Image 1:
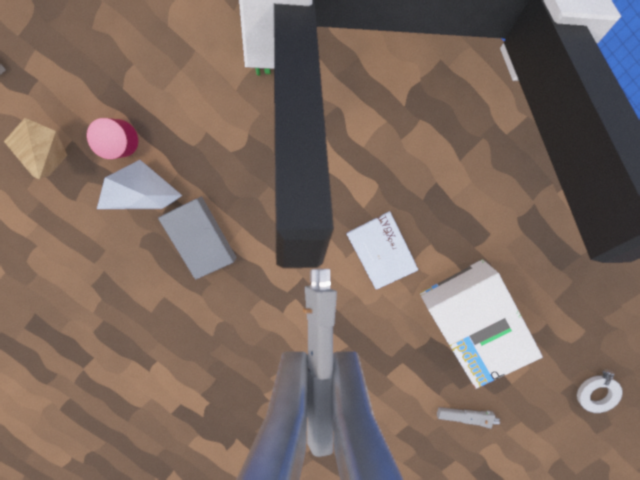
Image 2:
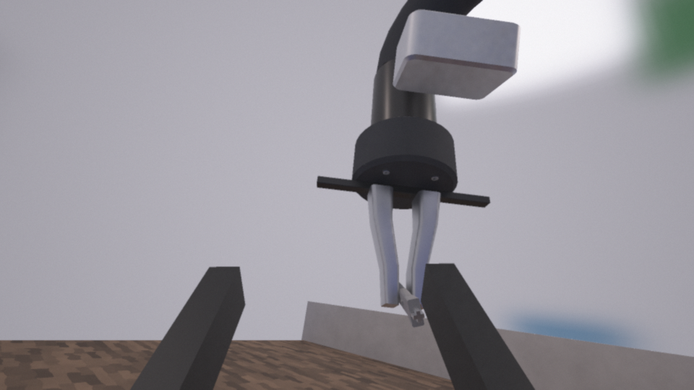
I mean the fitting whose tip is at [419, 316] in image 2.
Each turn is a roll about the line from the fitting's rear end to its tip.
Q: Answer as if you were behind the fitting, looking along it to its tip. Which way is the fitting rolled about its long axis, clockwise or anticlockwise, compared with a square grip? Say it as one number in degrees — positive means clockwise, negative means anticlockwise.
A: 18
